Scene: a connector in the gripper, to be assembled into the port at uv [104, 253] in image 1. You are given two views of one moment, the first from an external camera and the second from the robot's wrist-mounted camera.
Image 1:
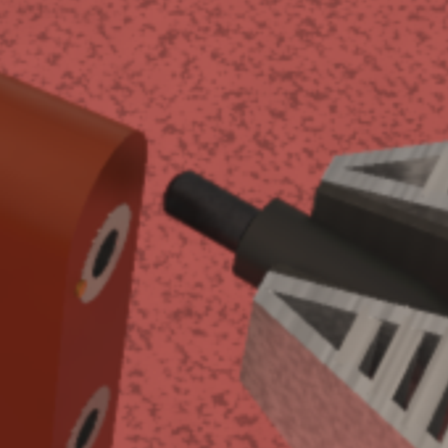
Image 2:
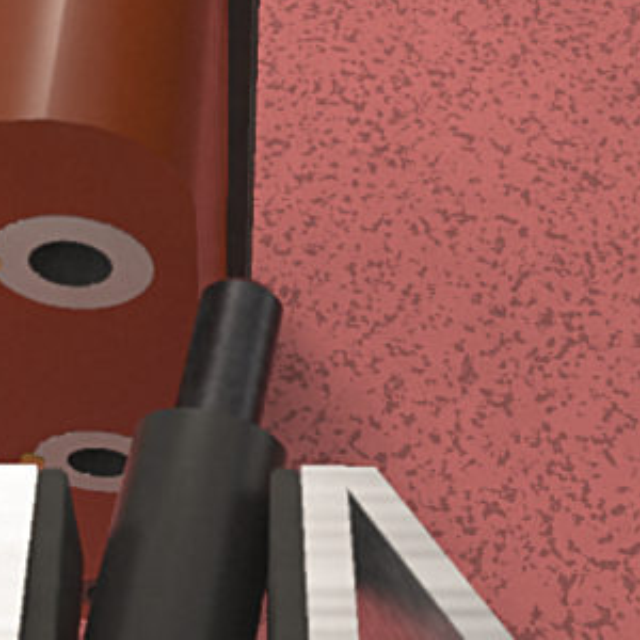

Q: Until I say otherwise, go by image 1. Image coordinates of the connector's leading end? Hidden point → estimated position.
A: (172, 188)
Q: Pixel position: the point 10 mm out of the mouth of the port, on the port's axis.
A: (190, 290)
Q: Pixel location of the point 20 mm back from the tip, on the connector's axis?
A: (329, 278)
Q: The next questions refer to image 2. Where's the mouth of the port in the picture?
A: (70, 263)
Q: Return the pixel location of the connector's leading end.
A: (244, 293)
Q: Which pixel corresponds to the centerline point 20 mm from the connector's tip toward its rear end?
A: (180, 590)
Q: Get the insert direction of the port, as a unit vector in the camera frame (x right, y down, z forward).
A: [0.06, -0.78, 0.63]
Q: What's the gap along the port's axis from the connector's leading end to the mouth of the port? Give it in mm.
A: 2.0 mm
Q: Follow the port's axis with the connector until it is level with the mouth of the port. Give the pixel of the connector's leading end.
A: (245, 267)
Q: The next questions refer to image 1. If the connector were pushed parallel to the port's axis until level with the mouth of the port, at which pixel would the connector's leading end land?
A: (156, 181)
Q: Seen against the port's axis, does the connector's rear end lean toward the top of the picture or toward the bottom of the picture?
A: Down
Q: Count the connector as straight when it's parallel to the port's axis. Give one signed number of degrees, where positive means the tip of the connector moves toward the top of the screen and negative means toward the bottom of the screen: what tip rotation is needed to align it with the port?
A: -6
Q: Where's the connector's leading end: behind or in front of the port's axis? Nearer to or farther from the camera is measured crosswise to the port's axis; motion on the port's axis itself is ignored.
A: Behind
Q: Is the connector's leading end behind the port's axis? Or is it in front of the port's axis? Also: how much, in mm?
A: Behind, 7.4 mm
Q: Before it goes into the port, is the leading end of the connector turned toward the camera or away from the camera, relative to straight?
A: away
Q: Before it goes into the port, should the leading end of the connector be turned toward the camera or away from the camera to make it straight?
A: toward
